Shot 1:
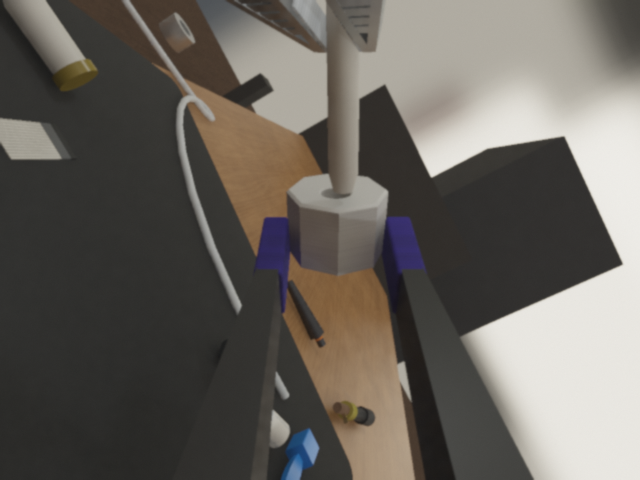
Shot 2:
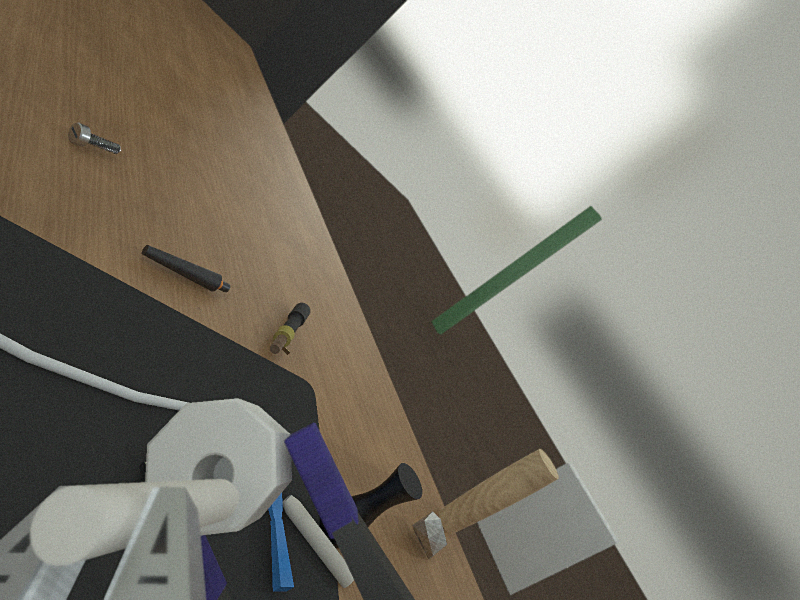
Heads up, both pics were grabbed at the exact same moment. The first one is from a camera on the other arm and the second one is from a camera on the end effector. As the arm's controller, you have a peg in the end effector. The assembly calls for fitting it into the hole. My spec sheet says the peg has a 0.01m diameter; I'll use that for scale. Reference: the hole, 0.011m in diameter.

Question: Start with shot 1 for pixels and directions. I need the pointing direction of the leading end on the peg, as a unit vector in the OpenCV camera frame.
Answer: [0.02, 0.90, 0.43]
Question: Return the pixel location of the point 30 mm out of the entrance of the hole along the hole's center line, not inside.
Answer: (337, 107)
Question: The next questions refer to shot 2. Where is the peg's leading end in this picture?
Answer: (226, 498)
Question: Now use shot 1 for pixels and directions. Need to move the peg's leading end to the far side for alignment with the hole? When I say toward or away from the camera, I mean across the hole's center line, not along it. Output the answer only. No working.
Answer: Yes
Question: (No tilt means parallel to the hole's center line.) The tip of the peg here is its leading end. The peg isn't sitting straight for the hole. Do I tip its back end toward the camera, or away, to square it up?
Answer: Toward
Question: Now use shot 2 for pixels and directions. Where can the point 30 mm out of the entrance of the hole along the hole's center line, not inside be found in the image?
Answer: (164, 483)
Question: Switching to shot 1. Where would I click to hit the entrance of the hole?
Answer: (335, 192)
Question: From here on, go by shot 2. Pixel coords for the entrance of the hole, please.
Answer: (211, 475)
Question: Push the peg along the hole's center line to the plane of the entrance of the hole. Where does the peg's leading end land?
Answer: (230, 497)
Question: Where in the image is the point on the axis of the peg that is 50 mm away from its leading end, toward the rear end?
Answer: (117, 516)
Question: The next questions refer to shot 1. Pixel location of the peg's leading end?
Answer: (343, 190)
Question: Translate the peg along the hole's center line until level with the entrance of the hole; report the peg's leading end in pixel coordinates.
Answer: (342, 200)
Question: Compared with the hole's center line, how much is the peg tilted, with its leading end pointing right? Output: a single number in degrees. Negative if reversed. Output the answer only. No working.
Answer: 2
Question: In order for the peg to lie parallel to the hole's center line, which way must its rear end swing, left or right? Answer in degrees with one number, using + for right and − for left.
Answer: 2
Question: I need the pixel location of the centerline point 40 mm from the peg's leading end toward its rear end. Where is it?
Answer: (343, 65)
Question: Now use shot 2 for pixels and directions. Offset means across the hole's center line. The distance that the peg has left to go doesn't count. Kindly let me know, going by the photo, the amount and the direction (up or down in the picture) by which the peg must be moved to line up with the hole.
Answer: Up, 7 mm
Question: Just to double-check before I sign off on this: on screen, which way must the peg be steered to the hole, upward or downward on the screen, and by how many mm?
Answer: Upward, 7 mm
